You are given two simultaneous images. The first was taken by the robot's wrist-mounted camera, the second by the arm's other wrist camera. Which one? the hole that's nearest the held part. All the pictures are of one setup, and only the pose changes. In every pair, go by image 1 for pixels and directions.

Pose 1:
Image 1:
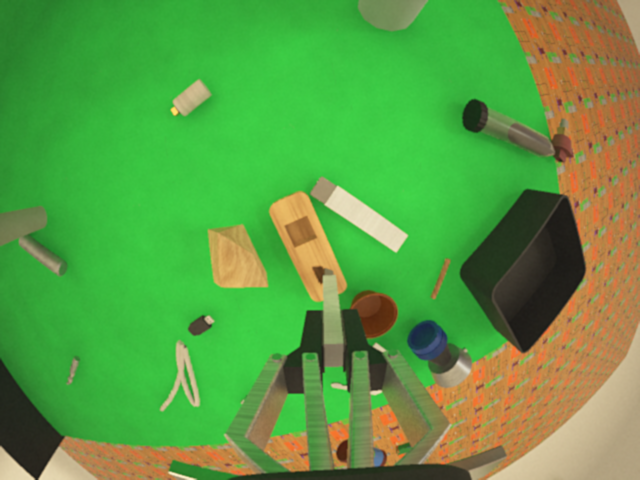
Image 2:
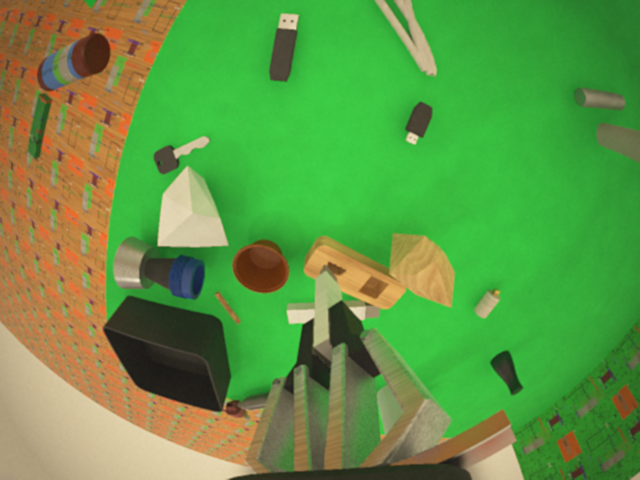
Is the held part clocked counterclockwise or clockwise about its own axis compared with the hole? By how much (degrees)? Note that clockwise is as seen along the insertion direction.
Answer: 22° clockwise

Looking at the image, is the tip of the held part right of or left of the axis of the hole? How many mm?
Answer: 6 mm right

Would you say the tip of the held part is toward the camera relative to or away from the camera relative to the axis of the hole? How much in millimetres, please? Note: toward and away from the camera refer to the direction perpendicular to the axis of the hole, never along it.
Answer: 3 mm away

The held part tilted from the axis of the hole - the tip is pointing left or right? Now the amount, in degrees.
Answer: 6° right

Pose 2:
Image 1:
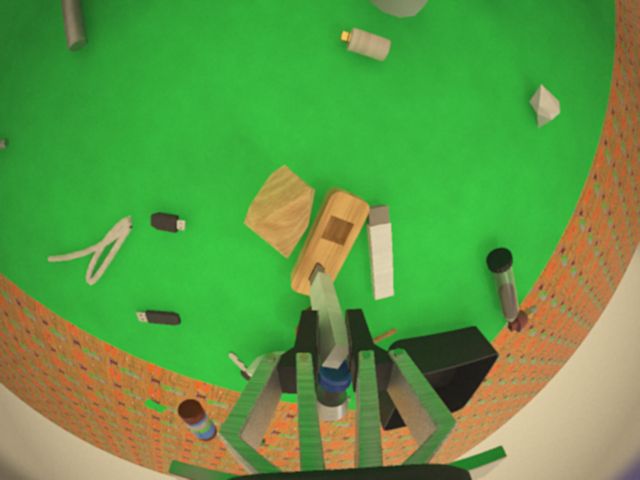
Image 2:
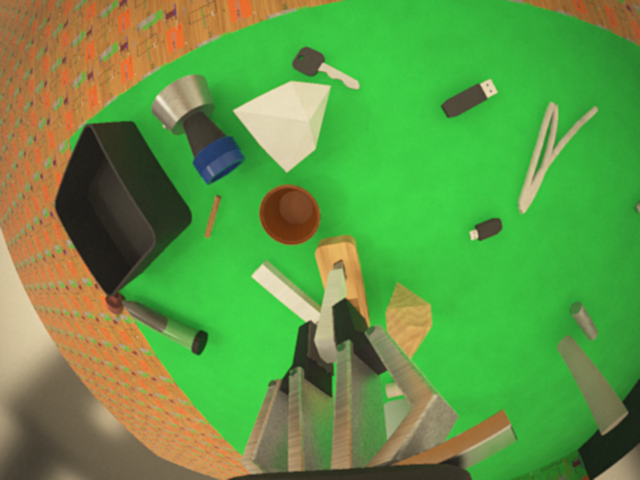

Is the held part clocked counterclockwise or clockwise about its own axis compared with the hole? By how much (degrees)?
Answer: 0°

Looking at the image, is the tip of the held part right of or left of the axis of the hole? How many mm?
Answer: 0 mm

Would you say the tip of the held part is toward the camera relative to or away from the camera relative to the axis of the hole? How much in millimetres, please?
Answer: 0 mm

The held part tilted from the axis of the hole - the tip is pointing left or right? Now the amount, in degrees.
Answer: 0°
